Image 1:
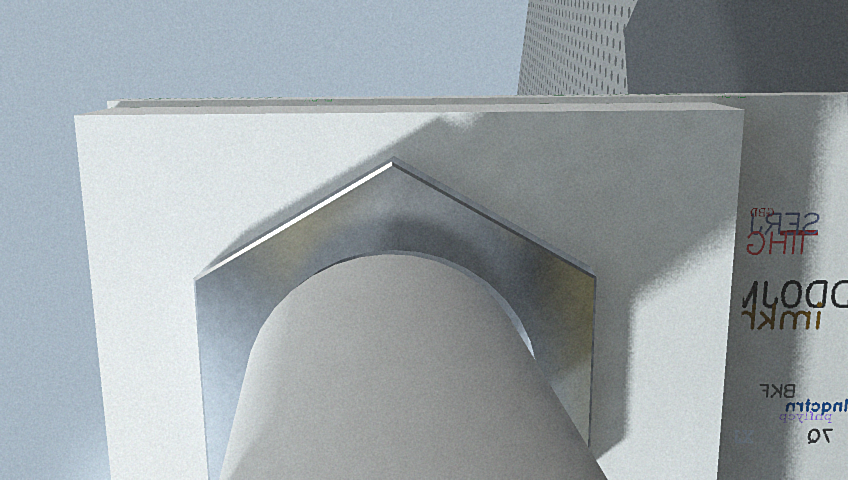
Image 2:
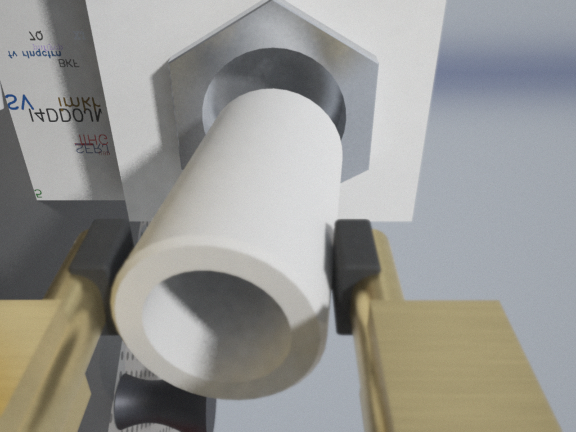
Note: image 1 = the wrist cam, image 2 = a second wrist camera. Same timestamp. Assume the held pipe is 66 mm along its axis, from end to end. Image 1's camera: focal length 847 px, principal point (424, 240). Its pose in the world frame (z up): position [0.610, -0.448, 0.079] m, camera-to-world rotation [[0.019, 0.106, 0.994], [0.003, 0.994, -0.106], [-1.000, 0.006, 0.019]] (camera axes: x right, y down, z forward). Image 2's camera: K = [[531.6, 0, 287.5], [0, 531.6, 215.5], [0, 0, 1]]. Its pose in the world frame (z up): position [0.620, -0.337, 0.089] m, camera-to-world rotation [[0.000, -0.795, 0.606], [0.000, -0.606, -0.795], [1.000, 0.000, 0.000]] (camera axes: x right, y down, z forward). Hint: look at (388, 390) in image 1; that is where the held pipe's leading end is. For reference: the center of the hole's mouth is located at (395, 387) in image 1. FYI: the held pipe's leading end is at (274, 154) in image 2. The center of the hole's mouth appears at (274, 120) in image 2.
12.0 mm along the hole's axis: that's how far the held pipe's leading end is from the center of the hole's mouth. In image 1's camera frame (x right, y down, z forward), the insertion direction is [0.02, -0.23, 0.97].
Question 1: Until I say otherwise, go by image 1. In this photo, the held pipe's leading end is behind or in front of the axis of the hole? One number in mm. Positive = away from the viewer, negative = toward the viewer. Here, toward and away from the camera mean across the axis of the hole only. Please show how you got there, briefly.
Image 1: tip at (388, 390), hole at (395, 387)
Image 2: tip at (274, 154), hole at (274, 120)
Let g be the gap along the axis, d the offset away from image 1's camera, and s the offset to the right in image 1
s ≈ -1.0 mm
In image 1 it looks 0.5 mm out along the axis: 0.39 g + 0.92 d + 0.01 s = 0.5
In image 2 it looks 9.0 mm out along the axis: 0.4 g - 0.92 d - 0.07 s = 9.0
Solving: g = 11.9 mm, d = -4.5 mm
Final answer: -4.5
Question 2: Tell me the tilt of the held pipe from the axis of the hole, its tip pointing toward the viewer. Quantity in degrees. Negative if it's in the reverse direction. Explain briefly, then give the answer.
Tip at (388, 390)
10 mm back along its center line: (393, 426)
If it were straight, that would be at (383, 425)
The difference has a component of 0.4 px away from the viewer
At about 7.95 px/mm, that's 0.4 / 7.95 = 0.1 mm
Its back end leans asin(0.1 / 10) = 1° that way, so its tip points toward the viewer
Final answer: +1
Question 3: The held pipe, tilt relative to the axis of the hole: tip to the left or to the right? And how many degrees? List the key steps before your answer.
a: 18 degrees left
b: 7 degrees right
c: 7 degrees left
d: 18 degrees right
Tip at (388, 390)
10 mm back along its center line: (393, 426)
If it were straight, that would be at (383, 425)
The difference has a component of 10.7 px to the right
At about 8.61 px/mm, that's 10.7 / 8.61 = 1.2 mm
Its back end leans asin(1.2 / 10) = 7° that way, so its tip points to the left
Final answer: c
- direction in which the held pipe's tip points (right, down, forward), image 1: [-0.11, -0.25, 0.96]
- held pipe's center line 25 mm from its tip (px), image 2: (259, 201)
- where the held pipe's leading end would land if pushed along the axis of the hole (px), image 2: (275, 135)
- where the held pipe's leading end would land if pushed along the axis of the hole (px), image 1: (393, 356)
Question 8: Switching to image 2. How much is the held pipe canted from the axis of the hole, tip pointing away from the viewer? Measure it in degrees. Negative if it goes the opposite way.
+1
